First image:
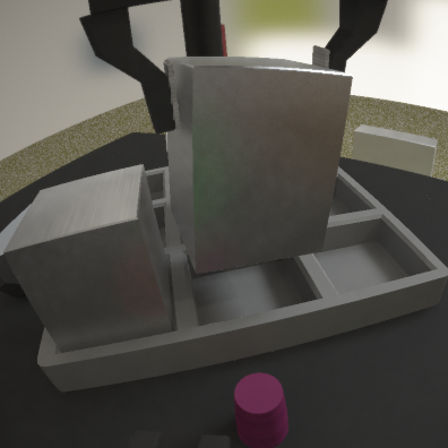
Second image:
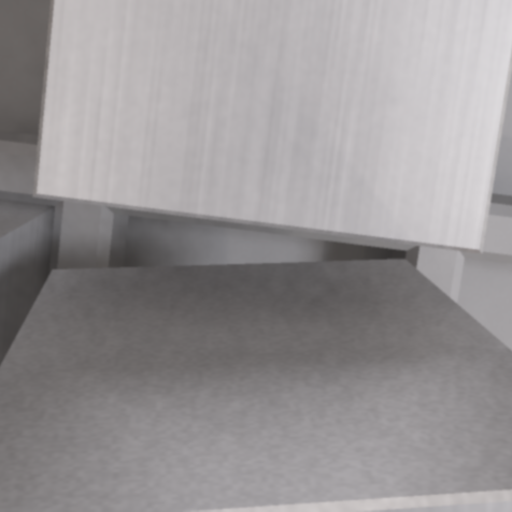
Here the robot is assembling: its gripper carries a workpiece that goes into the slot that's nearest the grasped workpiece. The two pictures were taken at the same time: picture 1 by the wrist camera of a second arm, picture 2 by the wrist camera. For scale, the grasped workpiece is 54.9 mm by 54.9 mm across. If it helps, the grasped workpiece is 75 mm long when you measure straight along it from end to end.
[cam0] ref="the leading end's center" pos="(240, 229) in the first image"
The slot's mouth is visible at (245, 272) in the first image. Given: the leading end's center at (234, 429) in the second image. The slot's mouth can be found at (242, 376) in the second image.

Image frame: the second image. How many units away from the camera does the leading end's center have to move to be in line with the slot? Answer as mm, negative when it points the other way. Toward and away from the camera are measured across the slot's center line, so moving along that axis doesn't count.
0.2

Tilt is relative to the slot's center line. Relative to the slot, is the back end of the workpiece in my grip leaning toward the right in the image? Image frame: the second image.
Yes

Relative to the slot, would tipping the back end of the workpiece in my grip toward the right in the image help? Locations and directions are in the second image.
No

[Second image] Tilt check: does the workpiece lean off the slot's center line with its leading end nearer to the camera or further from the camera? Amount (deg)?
Nearer, 0.1°

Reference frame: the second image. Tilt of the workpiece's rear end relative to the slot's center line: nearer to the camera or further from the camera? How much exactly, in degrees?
Further, 0.1°

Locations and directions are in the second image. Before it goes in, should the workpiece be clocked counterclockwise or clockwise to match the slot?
clockwise

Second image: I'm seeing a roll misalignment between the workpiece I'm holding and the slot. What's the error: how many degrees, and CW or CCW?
7.3° CCW
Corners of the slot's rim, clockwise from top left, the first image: (185, 252), (281, 233), (317, 296), (197, 323)
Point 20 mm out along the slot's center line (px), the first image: (241, 238)
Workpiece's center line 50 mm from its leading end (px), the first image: (246, 121)
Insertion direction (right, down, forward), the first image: [0.07, 0.77, 0.63]
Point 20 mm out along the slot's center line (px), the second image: (236, 417)
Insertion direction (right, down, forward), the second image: [0.00, -0.13, 0.99]
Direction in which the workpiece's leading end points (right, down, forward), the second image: [-0.13, -0.15, 0.98]
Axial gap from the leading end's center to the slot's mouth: 25.2 mm
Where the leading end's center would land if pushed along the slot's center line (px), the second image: (242, 375)
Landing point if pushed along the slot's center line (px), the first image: (245, 271)
